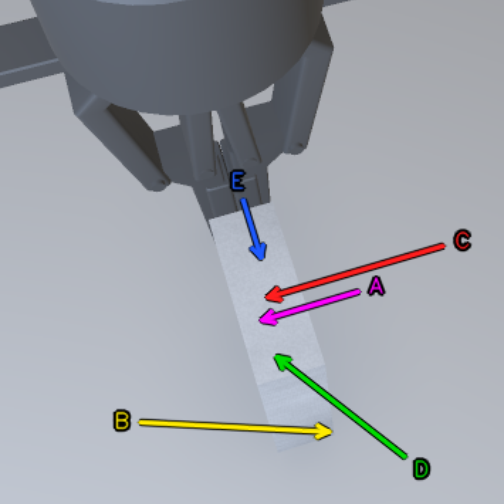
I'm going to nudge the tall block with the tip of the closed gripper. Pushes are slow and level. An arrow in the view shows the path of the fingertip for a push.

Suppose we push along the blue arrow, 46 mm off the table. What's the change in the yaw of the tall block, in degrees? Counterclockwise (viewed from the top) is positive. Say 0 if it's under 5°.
0
